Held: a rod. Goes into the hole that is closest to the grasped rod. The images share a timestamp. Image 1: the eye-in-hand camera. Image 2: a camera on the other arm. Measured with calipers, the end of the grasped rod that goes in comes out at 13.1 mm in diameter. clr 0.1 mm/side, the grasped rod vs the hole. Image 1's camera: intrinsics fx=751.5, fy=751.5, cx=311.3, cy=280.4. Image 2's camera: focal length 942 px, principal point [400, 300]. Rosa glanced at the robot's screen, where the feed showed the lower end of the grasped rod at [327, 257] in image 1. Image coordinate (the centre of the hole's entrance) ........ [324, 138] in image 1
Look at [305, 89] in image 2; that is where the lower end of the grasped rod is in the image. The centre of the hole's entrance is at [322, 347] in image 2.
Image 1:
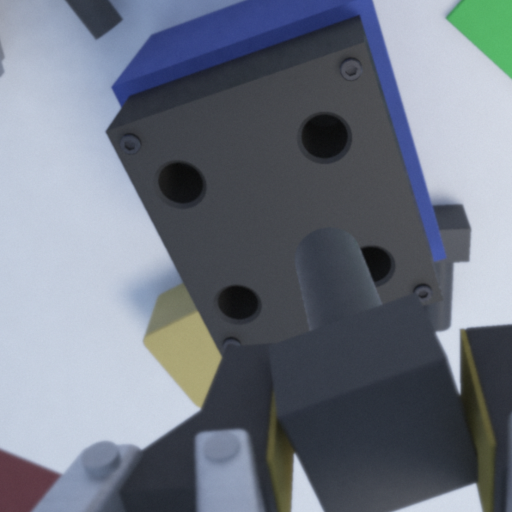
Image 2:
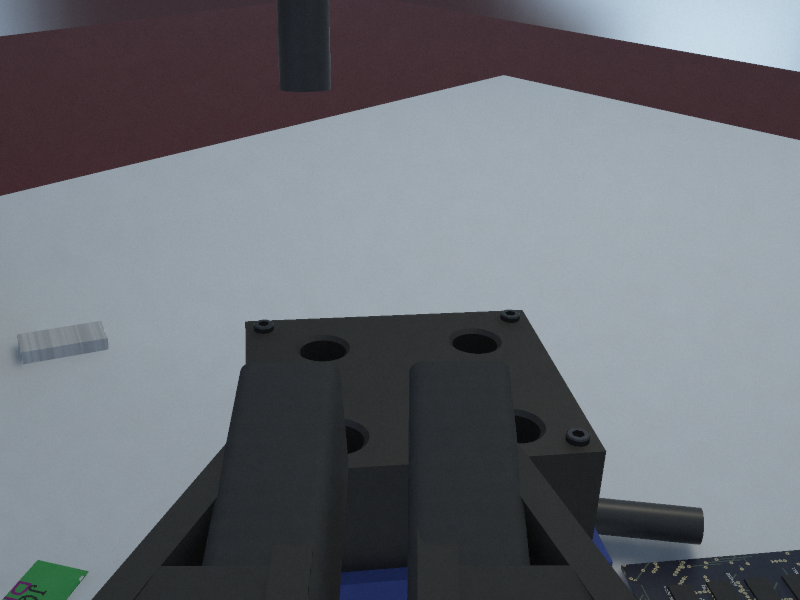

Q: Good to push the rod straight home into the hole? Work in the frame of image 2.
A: Not yet. Swing the rod's tail end 8 deg closer to the camera, pivoting on its leading end. Move the rod 4 mm right and 2 mm closer to the camera. Then guide it straight in.
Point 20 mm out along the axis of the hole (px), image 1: [324, 166]
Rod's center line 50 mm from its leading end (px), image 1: [377, 420]
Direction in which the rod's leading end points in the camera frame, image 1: [-0.12, -0.48, 0.87]
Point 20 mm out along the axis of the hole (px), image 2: [322, 285]
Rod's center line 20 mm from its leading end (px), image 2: [303, 7]
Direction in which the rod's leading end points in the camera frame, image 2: [0.00, 0.95, 0.31]
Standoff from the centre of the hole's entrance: 75 mm
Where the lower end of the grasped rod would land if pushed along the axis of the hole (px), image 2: [308, 345]
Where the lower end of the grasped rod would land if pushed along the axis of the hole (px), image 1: [326, 123]
